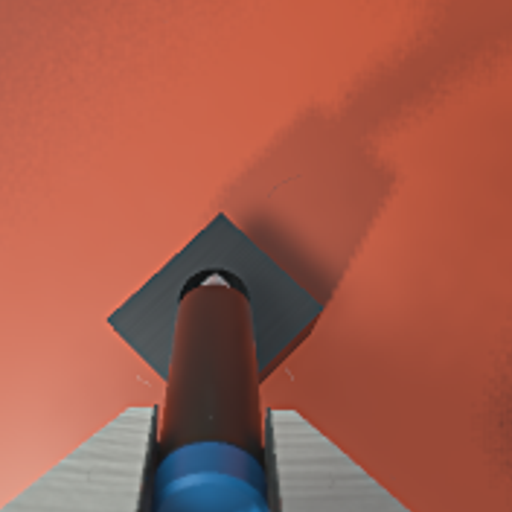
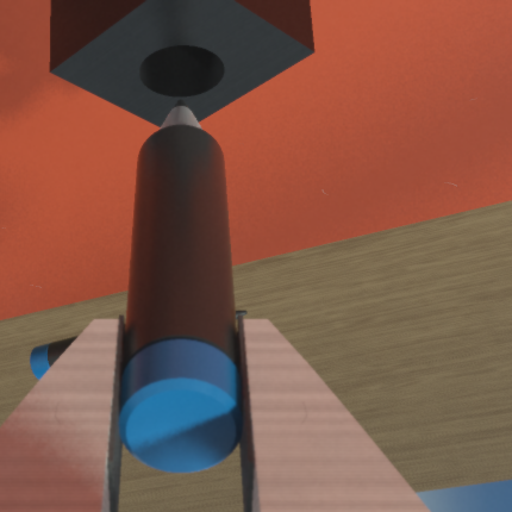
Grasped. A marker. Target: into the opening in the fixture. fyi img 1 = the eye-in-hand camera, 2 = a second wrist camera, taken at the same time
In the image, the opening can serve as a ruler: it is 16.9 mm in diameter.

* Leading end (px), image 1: [215, 275]
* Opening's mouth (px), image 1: [214, 302]
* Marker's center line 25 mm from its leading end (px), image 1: [214, 315]
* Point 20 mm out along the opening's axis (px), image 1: [211, 286]
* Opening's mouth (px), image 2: [181, 72]
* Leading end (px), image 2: [180, 102]
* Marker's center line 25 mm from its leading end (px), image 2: [180, 159]
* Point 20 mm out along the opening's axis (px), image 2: [185, 160]
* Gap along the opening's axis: 2.9 mm
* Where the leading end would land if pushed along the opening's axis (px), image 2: [180, 90]
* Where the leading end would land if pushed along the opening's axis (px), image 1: [216, 277]

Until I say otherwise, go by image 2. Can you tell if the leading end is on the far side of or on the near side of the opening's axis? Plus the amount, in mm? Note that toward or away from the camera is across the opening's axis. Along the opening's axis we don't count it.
6.2 mm to the far side

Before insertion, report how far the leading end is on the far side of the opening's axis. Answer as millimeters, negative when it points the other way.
6.2

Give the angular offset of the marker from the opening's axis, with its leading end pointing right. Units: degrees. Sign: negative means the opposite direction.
1

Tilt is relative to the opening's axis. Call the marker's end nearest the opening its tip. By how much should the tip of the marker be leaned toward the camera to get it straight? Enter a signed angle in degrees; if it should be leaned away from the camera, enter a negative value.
32°

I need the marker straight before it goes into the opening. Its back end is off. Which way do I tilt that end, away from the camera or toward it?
Away from the camera.

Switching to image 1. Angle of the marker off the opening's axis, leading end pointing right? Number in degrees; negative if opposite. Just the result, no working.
-1
